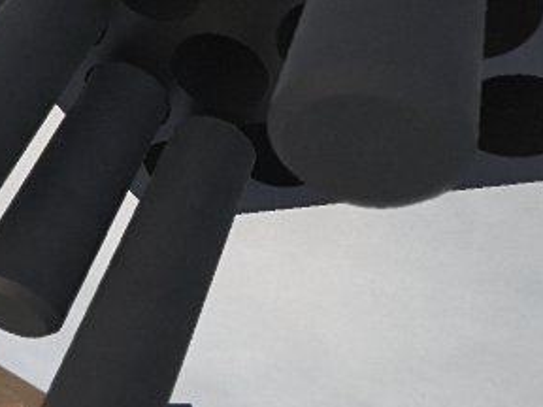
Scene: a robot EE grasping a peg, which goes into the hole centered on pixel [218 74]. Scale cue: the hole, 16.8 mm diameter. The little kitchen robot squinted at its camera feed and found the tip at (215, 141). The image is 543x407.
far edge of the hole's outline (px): (206, 106)
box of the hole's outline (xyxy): [170, 33, 268, 111]
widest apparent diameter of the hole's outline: 102 px
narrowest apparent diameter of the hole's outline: 72 px
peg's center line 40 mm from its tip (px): (130, 346)
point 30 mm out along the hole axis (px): (155, 218)
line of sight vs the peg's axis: 50°
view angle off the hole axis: 45°
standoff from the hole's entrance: 0.002 m
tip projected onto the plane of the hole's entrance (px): (219, 132)

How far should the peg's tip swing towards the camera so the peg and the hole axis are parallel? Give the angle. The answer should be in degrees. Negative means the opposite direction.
0

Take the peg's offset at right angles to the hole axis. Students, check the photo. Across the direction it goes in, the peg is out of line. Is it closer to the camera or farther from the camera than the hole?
Farther

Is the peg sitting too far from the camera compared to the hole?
Yes
